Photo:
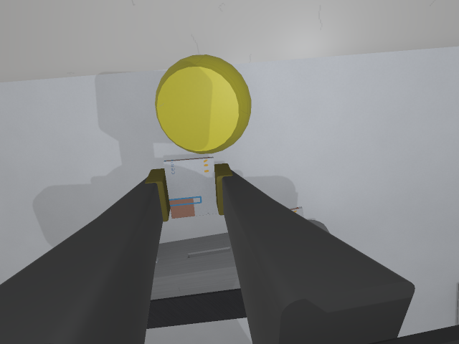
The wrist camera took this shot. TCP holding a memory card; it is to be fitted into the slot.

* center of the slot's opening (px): (208, 252)
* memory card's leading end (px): (194, 215)
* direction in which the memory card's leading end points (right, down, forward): [0.03, 0.93, 0.37]
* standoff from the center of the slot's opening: 25.1 mm
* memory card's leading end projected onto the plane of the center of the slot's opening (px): (206, 251)

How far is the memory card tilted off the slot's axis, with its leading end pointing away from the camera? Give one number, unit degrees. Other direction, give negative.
4

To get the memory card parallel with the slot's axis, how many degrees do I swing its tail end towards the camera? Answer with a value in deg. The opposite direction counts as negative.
-4

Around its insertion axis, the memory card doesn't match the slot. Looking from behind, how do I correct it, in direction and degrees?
Clockwise by 12°

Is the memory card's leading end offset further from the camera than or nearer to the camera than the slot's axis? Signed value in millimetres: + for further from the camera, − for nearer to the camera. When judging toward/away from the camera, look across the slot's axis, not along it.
1.2

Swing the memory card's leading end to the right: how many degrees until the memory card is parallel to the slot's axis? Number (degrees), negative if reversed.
10

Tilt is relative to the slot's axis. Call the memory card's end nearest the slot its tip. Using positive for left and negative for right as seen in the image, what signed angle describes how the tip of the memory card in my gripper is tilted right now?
10°
